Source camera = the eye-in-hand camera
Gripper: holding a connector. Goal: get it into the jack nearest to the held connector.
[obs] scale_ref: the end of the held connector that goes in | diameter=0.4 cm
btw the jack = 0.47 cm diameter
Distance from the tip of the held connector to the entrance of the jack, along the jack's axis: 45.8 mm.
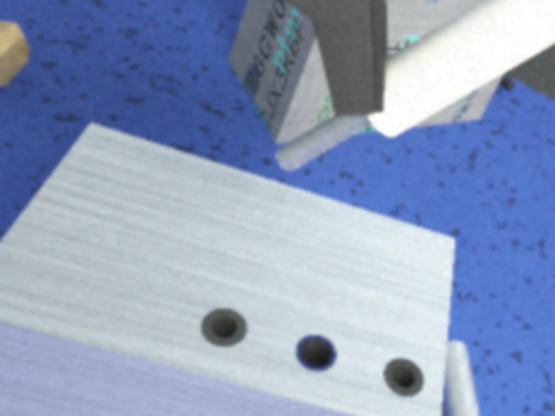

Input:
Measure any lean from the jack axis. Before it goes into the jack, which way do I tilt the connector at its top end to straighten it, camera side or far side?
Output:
Camera side
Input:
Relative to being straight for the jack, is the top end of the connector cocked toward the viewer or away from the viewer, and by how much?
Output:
Away from the viewer, 5°
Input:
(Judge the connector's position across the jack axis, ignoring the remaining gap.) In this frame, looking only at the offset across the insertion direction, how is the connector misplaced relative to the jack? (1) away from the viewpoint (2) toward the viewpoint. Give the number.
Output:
2
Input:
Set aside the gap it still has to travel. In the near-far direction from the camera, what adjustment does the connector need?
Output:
Move it farther from the camera.
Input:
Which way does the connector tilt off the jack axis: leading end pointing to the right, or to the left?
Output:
Left
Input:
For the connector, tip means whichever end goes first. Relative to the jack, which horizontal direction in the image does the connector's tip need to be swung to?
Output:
Right
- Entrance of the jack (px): (224, 327)
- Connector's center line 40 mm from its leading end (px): (500, 31)
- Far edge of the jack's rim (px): (228, 317)
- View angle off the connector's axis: 61°
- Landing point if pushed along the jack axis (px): (208, 349)
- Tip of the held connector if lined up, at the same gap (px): (297, 142)
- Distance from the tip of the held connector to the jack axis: 5.4 mm
